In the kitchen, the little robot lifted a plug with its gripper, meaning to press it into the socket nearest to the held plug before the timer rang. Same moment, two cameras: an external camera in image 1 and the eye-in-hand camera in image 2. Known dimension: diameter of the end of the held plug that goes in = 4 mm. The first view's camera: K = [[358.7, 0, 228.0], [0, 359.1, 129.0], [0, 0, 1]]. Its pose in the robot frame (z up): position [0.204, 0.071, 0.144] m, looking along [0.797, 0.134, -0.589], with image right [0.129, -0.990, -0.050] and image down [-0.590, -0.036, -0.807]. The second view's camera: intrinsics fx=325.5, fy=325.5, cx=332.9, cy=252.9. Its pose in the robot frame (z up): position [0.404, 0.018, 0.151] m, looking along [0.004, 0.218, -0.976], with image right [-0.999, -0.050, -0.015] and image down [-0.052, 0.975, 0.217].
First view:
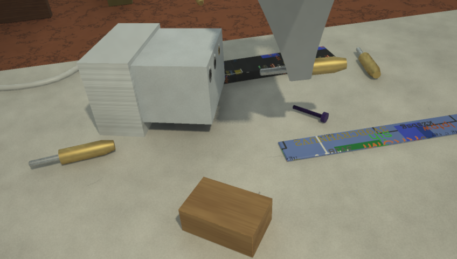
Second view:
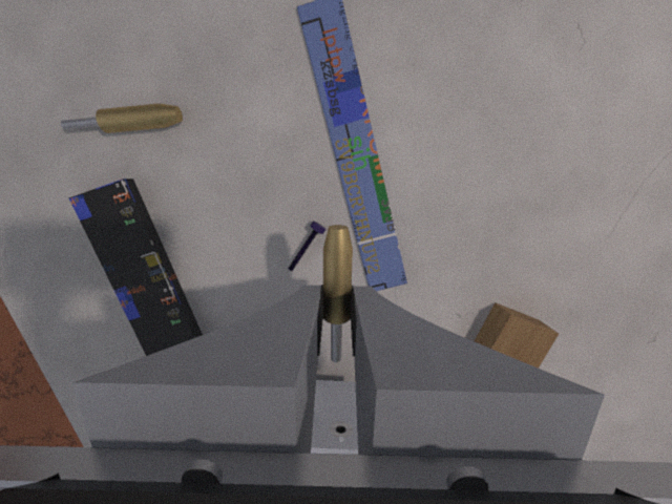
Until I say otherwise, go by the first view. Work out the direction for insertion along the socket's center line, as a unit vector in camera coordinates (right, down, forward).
[-0.99, -0.04, 0.13]
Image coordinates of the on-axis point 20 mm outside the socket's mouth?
(242, 75)
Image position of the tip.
(259, 72)
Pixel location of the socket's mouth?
(210, 75)
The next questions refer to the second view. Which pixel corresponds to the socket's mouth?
(340, 429)
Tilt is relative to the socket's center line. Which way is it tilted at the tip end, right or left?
right
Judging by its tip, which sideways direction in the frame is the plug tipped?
Right
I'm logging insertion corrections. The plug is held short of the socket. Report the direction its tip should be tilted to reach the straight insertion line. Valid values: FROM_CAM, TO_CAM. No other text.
TO_CAM
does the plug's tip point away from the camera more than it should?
yes
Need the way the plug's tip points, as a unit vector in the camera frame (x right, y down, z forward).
[-0.01, 0.95, 0.33]
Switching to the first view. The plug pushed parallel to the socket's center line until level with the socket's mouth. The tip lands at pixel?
(211, 71)
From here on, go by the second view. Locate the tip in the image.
(336, 360)
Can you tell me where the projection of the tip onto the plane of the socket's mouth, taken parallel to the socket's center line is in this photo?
(332, 430)
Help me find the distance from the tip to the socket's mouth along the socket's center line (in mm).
30.2 mm
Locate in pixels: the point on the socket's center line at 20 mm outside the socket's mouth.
(343, 384)
